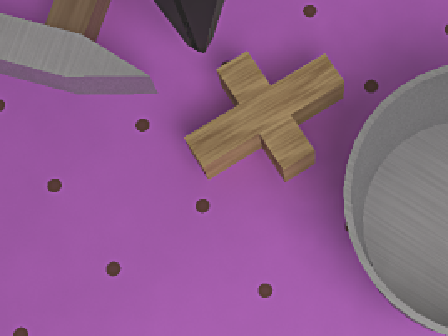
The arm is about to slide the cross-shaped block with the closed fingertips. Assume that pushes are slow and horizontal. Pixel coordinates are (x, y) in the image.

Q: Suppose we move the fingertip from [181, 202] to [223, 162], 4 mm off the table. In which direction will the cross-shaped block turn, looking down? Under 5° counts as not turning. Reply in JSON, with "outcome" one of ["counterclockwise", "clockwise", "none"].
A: {"outcome": "none"}
